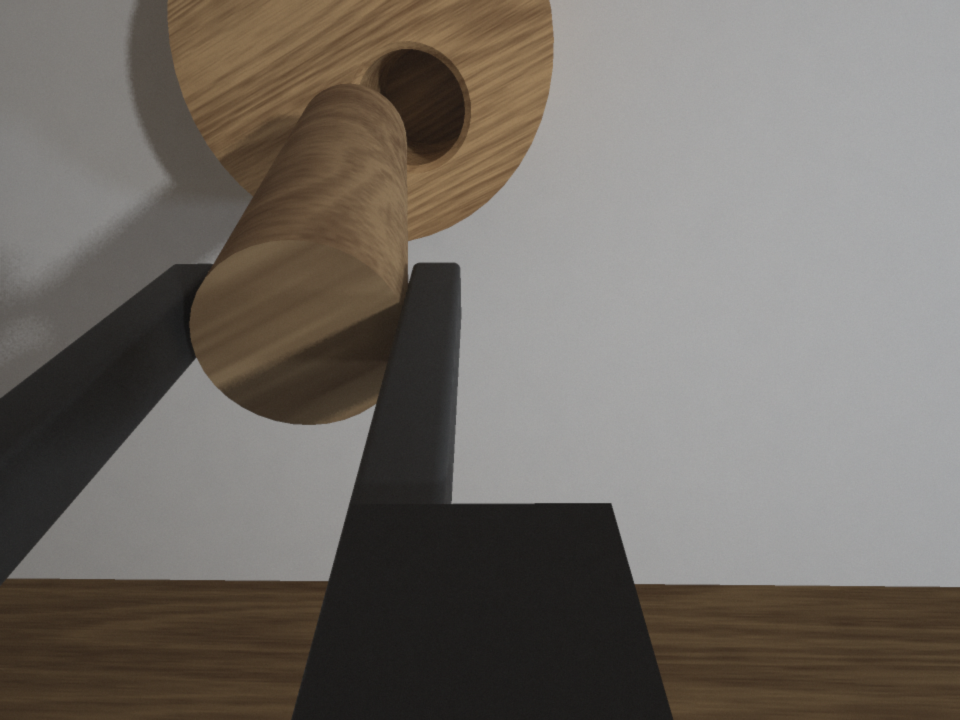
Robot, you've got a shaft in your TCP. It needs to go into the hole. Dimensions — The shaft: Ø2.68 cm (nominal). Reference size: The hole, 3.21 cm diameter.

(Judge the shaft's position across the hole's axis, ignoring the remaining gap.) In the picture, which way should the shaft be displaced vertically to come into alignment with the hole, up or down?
Up
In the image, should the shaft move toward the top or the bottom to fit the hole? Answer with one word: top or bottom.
top
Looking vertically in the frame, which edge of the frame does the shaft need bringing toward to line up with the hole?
The top edge
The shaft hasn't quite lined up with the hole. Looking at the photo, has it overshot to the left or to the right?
It has overshot to the left.
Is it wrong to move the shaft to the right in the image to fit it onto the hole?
No
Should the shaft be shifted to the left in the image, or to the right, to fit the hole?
It should be shifted to the right.
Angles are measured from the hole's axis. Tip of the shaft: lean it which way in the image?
Right
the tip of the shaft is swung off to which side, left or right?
left
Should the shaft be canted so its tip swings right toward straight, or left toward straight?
Right
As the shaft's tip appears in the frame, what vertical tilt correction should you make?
Tip tilted down
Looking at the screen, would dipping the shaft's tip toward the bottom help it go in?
Yes
